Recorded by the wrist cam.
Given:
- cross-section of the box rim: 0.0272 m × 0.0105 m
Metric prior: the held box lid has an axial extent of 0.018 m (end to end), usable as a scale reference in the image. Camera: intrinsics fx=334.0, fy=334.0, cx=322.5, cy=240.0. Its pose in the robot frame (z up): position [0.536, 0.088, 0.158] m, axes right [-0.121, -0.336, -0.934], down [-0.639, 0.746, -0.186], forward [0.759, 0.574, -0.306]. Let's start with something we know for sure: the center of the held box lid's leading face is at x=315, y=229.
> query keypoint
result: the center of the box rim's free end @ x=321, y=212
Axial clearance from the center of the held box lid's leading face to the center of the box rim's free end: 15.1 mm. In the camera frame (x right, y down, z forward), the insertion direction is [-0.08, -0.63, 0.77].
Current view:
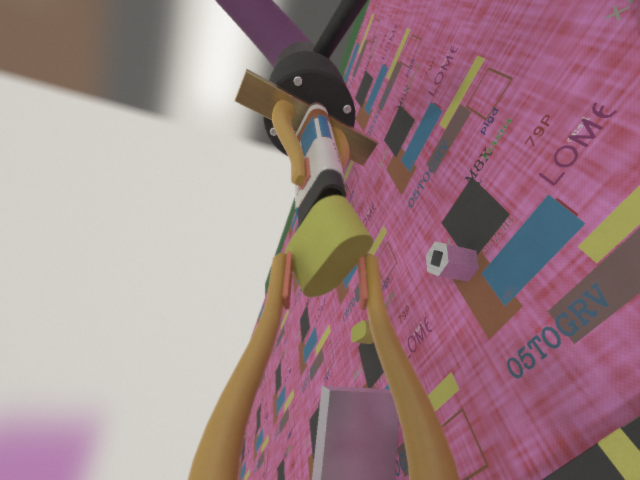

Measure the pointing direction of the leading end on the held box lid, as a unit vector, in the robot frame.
[0.93, -0.10, 0.35]

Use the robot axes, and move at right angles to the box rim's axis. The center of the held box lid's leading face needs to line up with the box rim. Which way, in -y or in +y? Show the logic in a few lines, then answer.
Move right ≈ 2.9 mm, along [-0.04, -0.42, -0.91]
Move away from the camera ≈ 3.8 mm, along [-0.02, 0.91, -0.42]
y: 2.9 × -0.42 + 3.8 × 0.91 = 2.2 mm
Final answer: +y

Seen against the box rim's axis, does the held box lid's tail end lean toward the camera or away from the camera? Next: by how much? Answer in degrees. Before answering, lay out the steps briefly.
Leading end at x=315, y=229
10 mm back along its center line: x=327, y=250
If it were straight, that would be at x=317, y=247
The difference has a component of 5.9 px away from the camera
At about 2.27 px/mm, that's 5.9 / 2.27 = 2.6 mm
Its tail end leans asin(2.6 / 10) = 15° that way, so its leading end points toward the camera
Final answer: away, 15 degrees

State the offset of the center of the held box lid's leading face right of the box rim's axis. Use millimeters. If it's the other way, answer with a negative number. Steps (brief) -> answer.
Leading end at x=315, y=229, box rim at x=321, y=212
Gap along the axis ≈ 15.1 mm
Pushed straight on, it lands at x=313, y=205
Its miss has a component of 7.5 px left
Scale that way ≈ 2.56 px/mm
Offset = 7.5 / 2.56 = 2.9 mm
Final answer: -2.9

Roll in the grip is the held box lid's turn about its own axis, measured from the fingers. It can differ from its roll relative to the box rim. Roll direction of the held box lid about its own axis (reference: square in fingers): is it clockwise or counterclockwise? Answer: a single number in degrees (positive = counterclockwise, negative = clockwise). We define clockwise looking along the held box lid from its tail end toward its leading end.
-33

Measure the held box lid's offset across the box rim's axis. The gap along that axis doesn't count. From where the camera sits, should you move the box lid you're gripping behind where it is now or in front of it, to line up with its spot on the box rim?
Behind

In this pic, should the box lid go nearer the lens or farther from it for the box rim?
Farther

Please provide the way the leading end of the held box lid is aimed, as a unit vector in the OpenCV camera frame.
[-0.41, -0.74, 0.54]

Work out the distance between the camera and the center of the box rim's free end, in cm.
13.2 cm
